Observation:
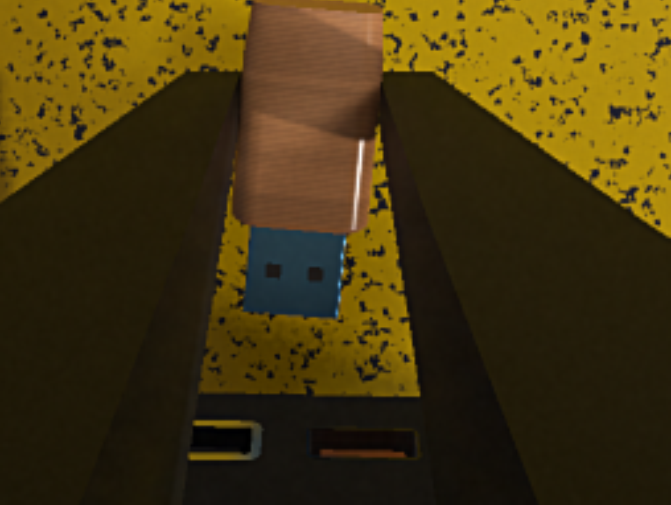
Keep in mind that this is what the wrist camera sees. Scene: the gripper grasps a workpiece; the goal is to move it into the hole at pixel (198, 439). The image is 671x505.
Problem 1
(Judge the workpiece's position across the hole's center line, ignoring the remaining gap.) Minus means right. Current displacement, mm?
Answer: -11.1 mm

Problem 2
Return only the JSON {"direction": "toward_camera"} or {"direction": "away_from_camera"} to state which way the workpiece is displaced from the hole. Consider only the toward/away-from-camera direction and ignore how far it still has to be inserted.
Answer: {"direction": "away_from_camera"}

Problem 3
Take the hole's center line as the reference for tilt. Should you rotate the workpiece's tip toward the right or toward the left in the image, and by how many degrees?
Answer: Toward the right, 4°

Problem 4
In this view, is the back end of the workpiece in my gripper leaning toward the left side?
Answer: No

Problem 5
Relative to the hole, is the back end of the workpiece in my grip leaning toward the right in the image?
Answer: Yes

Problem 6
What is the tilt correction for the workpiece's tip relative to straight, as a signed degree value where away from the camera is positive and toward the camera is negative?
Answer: +5°

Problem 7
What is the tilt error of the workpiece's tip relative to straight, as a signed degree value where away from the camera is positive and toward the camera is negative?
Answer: -5°

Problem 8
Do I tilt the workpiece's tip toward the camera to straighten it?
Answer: No.
